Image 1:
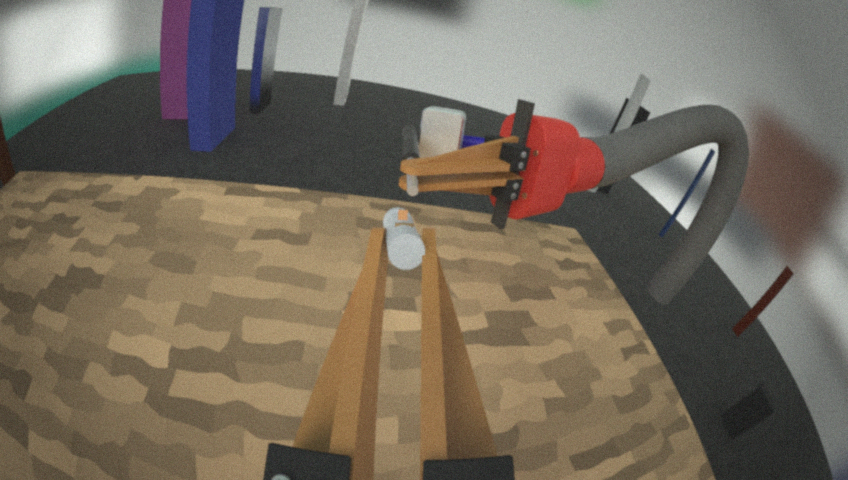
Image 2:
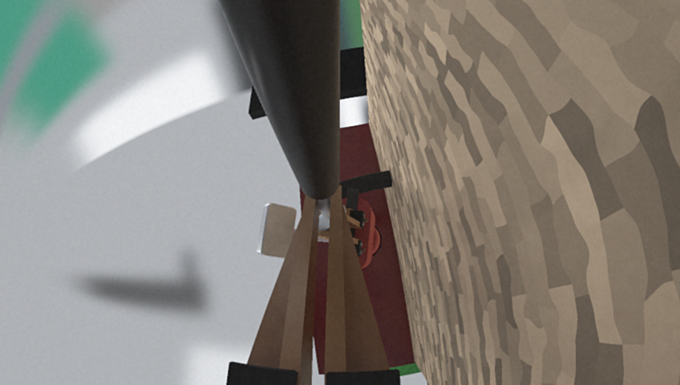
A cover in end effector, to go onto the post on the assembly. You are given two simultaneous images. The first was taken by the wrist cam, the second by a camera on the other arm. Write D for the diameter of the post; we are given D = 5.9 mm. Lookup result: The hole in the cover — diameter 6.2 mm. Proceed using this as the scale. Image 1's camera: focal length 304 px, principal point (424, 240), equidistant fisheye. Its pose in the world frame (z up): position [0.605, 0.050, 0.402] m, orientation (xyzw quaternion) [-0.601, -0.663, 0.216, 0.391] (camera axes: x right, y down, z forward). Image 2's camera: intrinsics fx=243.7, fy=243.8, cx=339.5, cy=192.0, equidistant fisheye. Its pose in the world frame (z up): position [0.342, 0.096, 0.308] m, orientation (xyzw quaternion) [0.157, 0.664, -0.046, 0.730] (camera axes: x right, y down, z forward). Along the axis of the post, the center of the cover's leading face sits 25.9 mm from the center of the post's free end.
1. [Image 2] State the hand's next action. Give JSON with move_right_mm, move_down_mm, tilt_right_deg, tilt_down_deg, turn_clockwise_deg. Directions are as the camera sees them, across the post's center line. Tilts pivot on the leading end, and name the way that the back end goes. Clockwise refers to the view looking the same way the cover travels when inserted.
{"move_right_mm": -4.7, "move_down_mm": 7.1, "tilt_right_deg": 19, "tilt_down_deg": -3, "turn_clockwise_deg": 0}

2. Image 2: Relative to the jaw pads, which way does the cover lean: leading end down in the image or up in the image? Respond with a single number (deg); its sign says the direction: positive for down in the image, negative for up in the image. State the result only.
-8
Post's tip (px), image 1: (412, 190)
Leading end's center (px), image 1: (397, 221)
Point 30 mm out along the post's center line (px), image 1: (414, 217)
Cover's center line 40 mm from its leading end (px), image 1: (404, 244)
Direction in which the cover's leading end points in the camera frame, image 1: [-0.14, -0.24, 0.96]
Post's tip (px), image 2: (327, 213)
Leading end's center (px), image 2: (337, 211)
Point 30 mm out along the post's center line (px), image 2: (329, 223)
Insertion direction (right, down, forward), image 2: [0.00, -0.29, -0.96]
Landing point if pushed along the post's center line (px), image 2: (336, 200)
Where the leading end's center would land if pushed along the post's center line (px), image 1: (398, 197)

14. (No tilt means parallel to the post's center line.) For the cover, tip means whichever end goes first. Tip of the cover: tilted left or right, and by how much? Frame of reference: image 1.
Left by 5°
